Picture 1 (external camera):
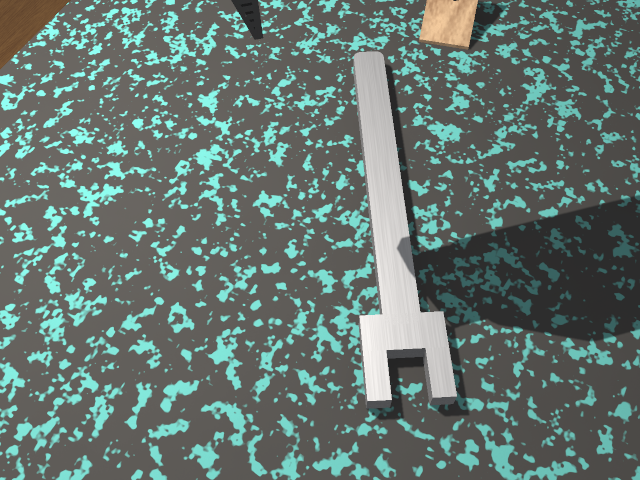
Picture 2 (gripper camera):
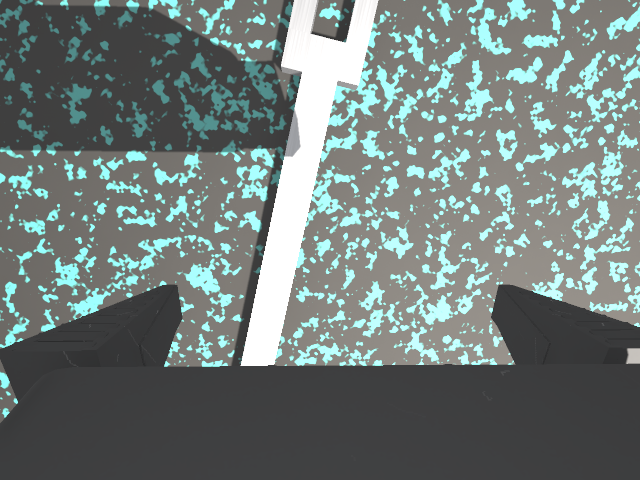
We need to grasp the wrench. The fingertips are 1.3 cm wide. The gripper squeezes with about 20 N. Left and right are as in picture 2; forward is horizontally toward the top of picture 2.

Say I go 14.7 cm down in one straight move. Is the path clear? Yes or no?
Yes
